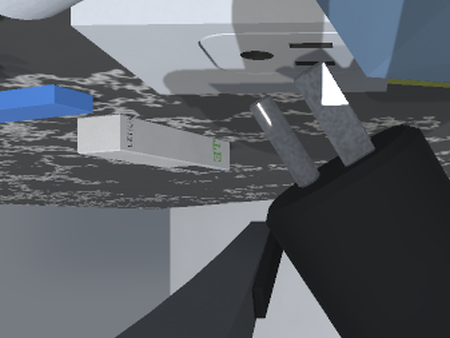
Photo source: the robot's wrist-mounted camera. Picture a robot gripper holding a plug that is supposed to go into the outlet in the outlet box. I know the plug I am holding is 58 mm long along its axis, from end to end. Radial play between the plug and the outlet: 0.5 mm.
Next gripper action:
Swing the plug's back end 31.8° left and 14.5° closer to the camera, pivoting on its tip. Roll it 2.4° clockwise, as seen from its back end. Shift the plug 5.6 mm farther from the camera. Then push it straight in.
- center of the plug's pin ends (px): (285, 83)
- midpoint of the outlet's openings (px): (286, 55)
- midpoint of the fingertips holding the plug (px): (386, 232)
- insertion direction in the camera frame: [-0.01, -1.00, 0.05]
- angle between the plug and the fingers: 81.0°
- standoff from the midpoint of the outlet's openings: 6.9 mm
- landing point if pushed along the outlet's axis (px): (284, 46)
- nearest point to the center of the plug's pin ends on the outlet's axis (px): (287, 90)
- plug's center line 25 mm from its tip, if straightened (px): (286, 217)
